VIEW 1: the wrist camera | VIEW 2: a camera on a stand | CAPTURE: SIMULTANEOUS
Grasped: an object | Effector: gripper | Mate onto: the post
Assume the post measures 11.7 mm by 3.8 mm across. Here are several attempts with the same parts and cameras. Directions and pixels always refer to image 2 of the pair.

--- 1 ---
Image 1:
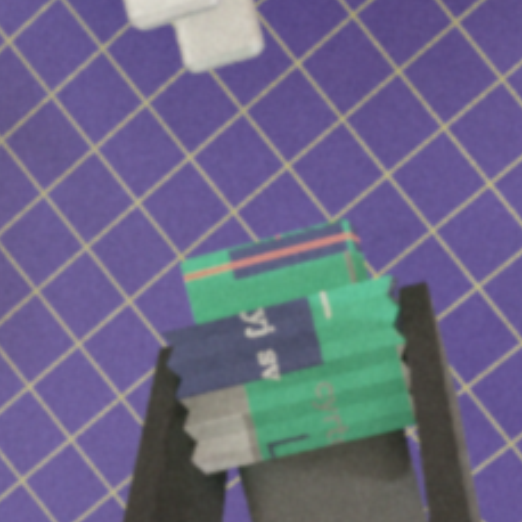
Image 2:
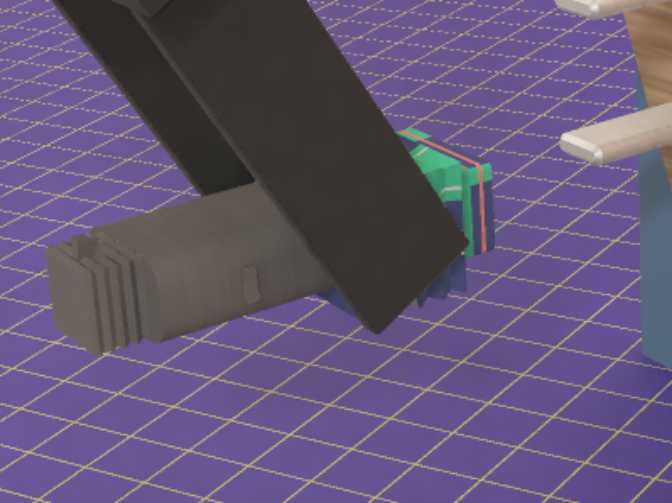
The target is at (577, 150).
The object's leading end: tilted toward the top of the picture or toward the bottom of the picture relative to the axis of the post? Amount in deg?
0°
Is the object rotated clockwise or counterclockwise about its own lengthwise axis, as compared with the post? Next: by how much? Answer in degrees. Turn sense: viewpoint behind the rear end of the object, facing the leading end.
0°
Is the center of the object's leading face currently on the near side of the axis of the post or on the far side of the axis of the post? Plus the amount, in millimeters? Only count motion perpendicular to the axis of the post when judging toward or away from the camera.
0.0 mm
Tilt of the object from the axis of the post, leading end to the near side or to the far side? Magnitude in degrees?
0°
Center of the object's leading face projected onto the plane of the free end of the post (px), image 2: (577, 150)
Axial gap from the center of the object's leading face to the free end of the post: 26.0 mm

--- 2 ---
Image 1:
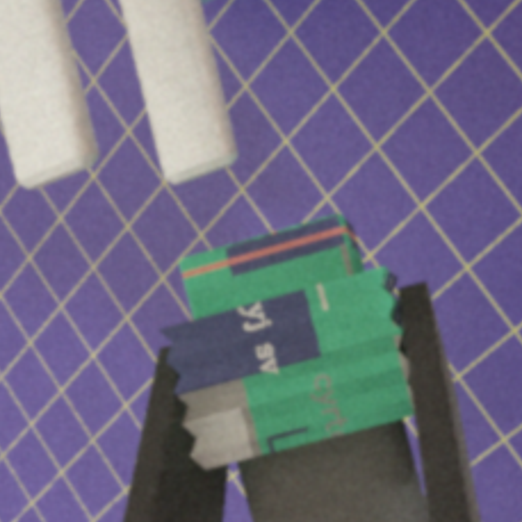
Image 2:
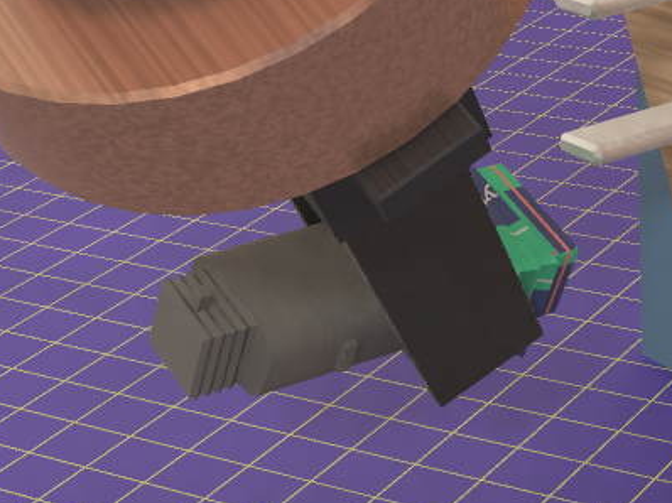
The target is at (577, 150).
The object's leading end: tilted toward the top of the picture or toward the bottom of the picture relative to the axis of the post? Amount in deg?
1° down
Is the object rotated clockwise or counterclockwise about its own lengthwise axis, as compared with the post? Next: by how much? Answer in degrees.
25° clockwise
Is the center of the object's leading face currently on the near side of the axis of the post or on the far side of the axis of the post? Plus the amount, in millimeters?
8.0 mm to the far side
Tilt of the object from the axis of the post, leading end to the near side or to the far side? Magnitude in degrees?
3° to the far side
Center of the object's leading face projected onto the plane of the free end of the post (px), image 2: (571, 223)
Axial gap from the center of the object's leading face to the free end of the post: 9.5 mm

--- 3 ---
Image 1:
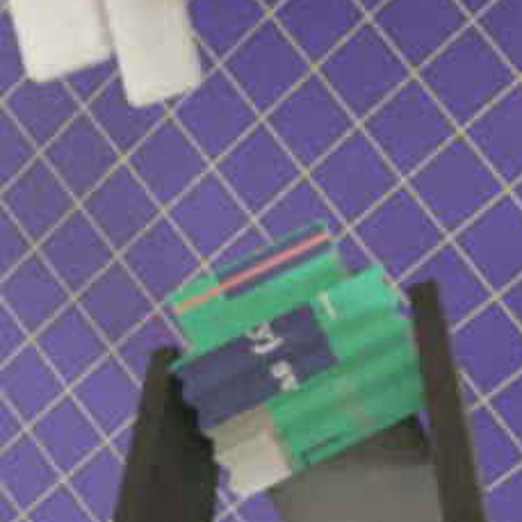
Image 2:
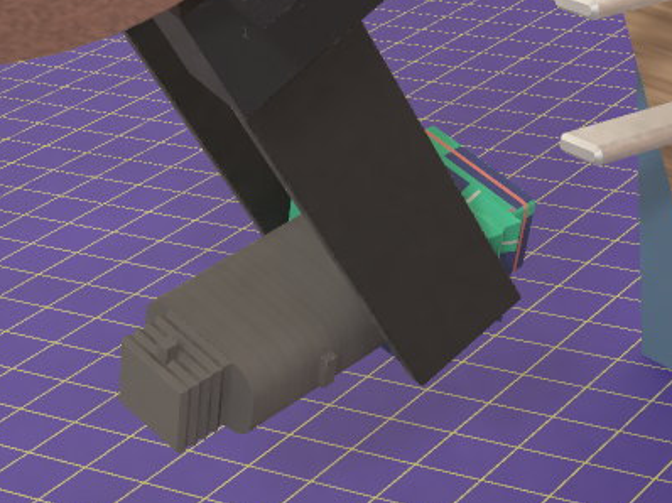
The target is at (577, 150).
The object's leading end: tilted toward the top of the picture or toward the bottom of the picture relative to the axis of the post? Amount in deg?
12° up
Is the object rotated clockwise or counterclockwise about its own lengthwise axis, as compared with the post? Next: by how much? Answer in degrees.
23° clockwise
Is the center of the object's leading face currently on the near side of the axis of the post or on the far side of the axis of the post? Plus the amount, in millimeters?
4.5 mm to the near side
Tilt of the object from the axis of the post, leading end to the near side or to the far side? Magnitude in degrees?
6° to the far side
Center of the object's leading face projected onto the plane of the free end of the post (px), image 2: (595, 160)
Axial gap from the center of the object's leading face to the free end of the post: 24.6 mm

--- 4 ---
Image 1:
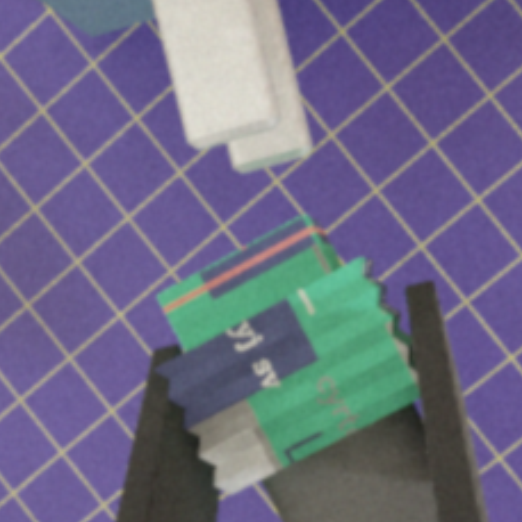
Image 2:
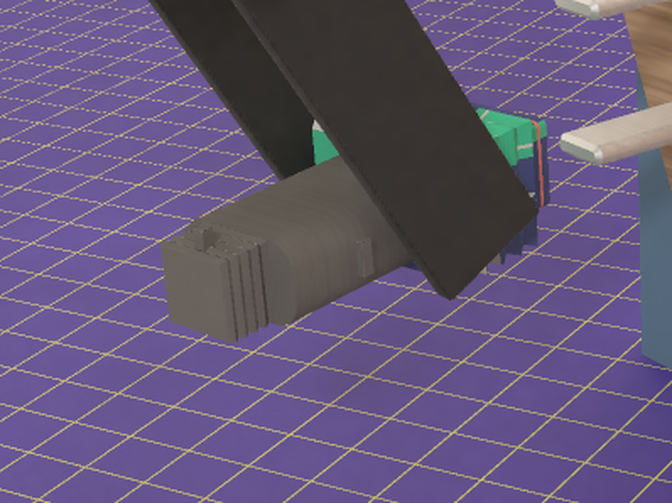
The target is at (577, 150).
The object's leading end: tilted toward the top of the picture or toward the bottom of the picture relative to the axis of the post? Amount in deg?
7° up
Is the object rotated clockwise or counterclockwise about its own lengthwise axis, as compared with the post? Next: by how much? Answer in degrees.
0°
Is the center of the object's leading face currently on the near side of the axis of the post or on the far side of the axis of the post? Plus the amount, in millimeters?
6.8 mm to the far side
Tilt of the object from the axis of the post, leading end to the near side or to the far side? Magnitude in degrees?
12° to the far side
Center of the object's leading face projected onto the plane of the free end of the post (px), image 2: (548, 133)
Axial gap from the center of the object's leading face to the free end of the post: 11.4 mm

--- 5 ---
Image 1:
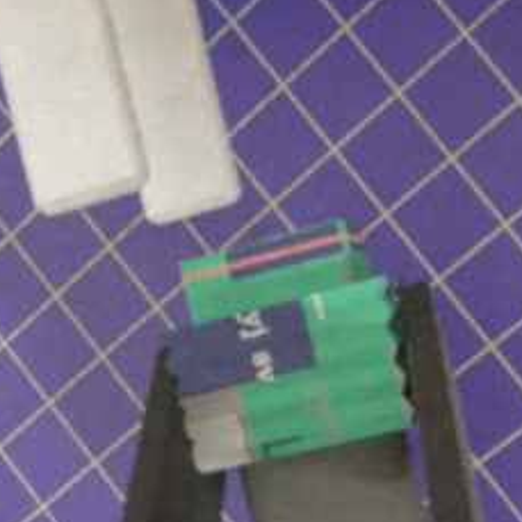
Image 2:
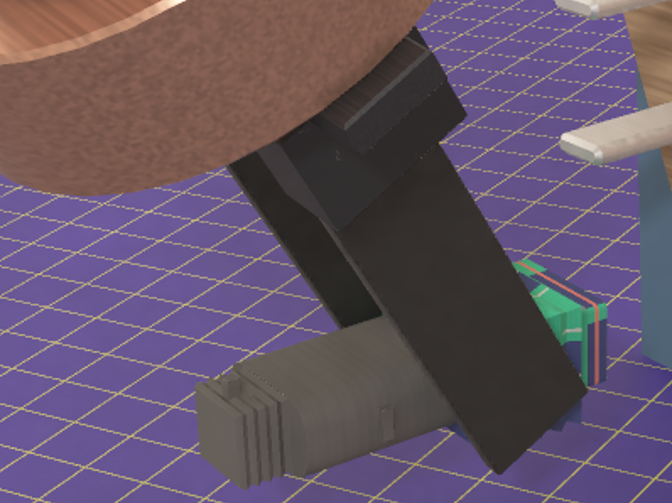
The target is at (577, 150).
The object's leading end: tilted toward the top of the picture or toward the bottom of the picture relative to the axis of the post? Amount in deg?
0°
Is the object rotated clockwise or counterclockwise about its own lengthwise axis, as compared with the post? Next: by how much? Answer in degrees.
2° clockwise
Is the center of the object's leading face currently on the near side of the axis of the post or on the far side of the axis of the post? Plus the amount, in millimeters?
15.4 mm to the far side
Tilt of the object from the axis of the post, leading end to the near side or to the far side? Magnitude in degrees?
0°
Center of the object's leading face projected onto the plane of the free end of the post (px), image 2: (577, 314)
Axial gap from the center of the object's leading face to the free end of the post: 2.6 mm

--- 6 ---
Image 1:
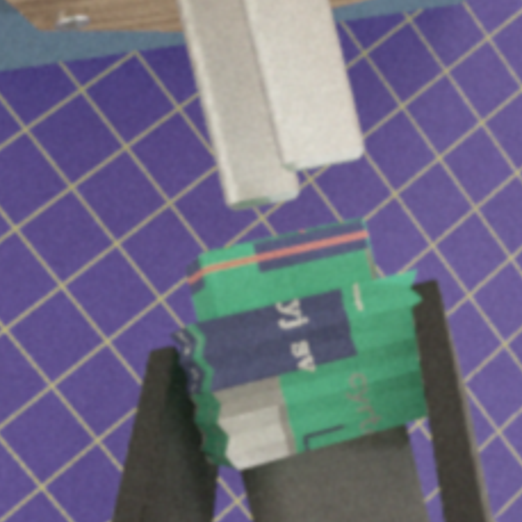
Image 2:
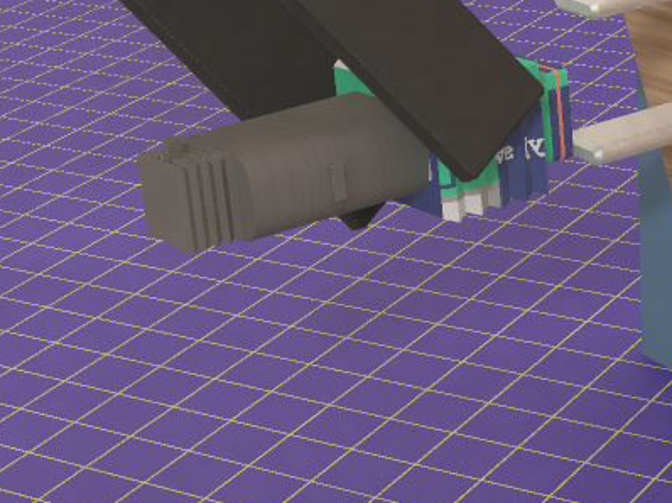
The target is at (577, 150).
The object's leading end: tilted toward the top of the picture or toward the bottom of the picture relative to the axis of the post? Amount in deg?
0°
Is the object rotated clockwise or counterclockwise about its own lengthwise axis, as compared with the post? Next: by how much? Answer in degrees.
4° counterclockwise
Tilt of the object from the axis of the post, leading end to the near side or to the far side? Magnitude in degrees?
0°
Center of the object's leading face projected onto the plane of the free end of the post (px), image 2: (561, 91)
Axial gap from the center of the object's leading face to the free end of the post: 6.8 mm
